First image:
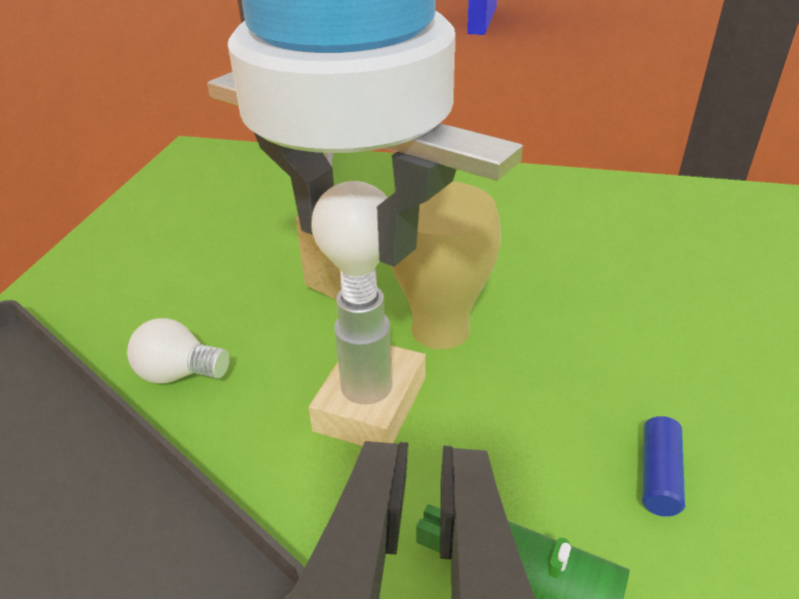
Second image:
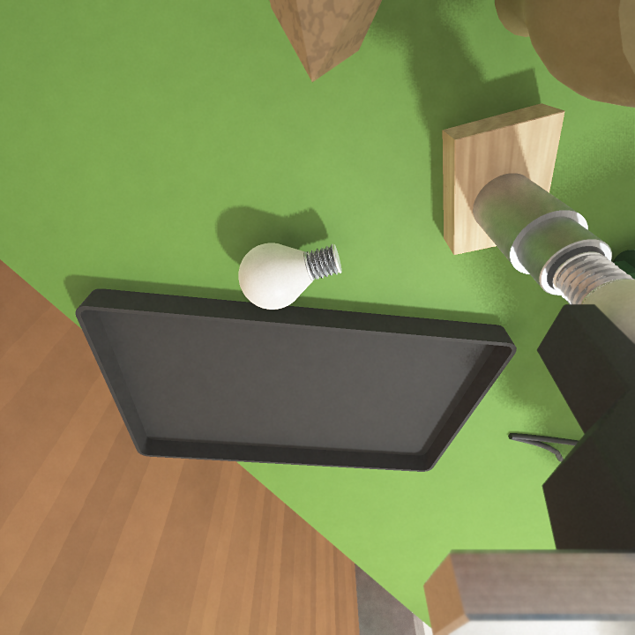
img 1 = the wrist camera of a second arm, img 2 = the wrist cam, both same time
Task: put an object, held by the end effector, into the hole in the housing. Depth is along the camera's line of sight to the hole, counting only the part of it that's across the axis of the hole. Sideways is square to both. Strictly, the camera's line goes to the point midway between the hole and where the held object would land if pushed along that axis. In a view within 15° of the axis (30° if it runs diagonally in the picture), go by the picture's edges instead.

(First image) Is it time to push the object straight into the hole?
Yes. It's lined up and straight, so push it straight in.
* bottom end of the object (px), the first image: [359, 293]
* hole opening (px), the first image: [359, 296]
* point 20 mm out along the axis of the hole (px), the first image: [356, 254]
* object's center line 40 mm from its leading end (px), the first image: [352, 204]
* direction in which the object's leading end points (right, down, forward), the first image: [0.03, 0.78, 0.62]
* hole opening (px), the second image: [575, 269]
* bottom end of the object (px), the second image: [578, 272]
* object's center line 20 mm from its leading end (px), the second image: [628, 318]
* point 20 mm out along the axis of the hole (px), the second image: [624, 314]
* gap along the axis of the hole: 1.3 mm
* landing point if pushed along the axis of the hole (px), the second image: [575, 269]
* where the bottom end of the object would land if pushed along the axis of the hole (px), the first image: [359, 296]
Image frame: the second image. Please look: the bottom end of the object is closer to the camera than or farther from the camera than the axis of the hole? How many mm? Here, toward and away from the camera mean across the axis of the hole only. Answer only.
0.0 mm
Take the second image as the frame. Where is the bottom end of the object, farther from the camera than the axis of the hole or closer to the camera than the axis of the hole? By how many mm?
0.0 mm
